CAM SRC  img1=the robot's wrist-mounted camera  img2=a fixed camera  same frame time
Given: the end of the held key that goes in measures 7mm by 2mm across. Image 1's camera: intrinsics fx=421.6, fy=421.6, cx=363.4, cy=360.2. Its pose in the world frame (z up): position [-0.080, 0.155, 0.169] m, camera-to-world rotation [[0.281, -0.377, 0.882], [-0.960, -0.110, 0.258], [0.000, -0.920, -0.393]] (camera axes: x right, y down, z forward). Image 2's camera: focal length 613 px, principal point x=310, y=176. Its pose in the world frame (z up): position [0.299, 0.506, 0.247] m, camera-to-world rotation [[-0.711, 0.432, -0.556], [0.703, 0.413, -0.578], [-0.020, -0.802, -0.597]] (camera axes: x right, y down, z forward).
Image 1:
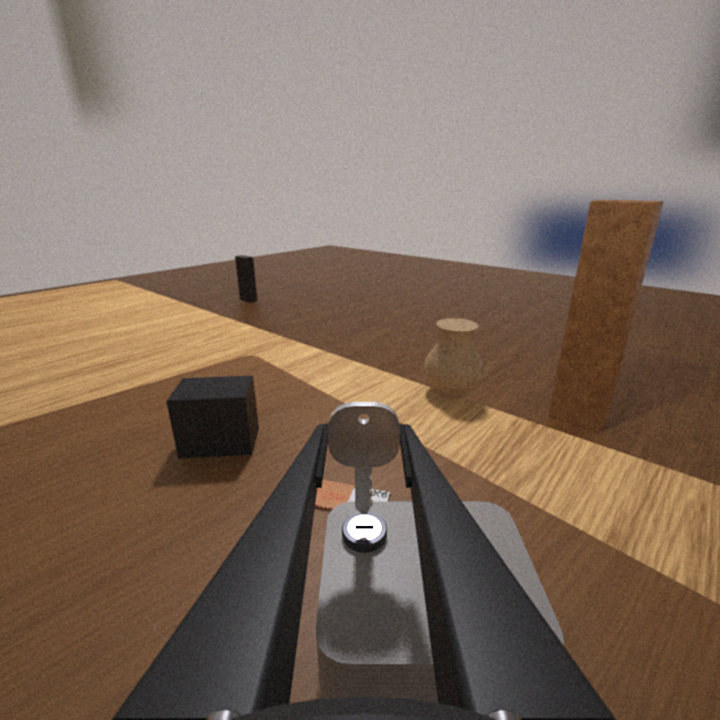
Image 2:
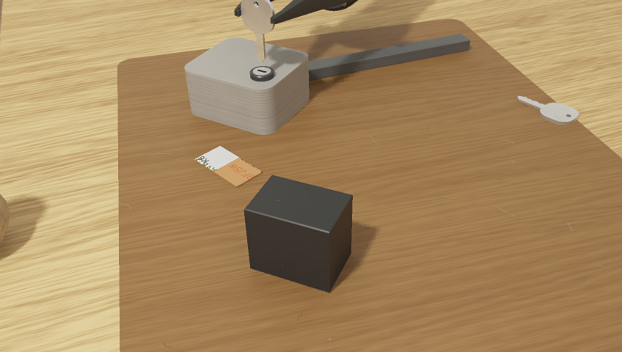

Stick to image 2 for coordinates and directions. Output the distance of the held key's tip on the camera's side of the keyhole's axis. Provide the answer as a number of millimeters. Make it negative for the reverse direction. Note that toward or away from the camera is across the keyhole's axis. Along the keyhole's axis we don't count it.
0
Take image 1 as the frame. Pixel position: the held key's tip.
x=364, y=512
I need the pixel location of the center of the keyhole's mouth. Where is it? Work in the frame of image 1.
x=364, y=527
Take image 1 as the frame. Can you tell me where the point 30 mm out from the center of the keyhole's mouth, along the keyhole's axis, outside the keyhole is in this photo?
x=364, y=465
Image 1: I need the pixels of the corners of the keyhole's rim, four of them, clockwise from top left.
x=355, y=524, x=373, y=524, x=373, y=529, x=355, y=529
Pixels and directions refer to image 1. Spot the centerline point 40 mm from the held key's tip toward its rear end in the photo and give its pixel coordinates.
x=363, y=424
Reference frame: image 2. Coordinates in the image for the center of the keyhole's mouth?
x=261, y=71
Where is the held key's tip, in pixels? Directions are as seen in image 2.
x=261, y=61
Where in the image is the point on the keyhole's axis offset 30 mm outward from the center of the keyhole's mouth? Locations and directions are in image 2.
x=259, y=32
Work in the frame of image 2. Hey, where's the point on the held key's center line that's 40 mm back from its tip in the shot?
x=257, y=8
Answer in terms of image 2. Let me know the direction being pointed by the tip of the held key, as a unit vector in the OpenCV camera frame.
[0.01, 0.80, 0.60]
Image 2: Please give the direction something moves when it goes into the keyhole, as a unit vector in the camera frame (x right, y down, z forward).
[0.02, 0.80, 0.60]
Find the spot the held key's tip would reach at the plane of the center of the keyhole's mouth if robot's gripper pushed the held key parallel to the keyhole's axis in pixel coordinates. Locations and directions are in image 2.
x=261, y=71
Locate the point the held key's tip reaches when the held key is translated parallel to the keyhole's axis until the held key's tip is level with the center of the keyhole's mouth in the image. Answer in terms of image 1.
x=364, y=527
